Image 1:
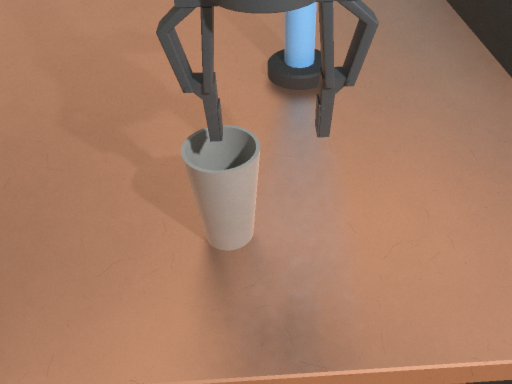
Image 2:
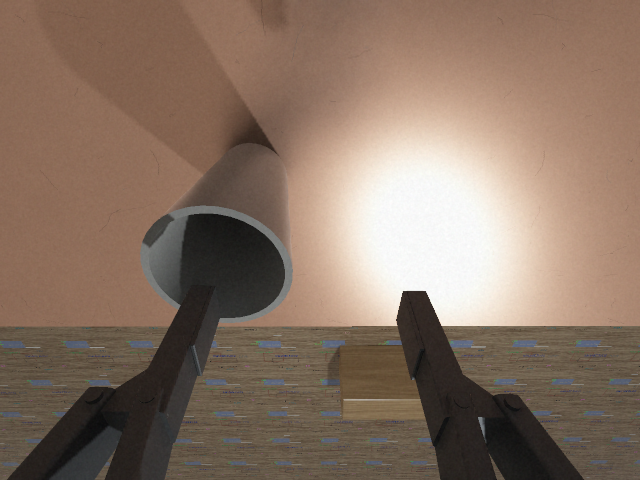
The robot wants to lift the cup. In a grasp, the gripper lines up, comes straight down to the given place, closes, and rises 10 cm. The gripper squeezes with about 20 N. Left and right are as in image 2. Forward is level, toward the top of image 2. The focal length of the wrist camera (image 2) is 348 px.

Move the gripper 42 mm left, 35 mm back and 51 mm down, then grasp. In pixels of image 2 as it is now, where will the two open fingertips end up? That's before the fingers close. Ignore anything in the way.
[176, 282] and [304, 285]

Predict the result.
It slips out as the fingers close.

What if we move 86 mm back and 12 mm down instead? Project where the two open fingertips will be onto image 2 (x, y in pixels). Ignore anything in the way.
[247, 393] and [376, 395]

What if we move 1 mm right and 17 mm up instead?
[211, 332] and [410, 336]

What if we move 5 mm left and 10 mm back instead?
[210, 318] and [384, 322]

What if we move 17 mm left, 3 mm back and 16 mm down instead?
[191, 281] and [355, 285]

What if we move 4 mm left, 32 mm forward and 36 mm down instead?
[216, 192] and [383, 198]

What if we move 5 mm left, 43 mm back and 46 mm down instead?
[239, 298] and [366, 301]

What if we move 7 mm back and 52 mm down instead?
[242, 244] and [379, 247]
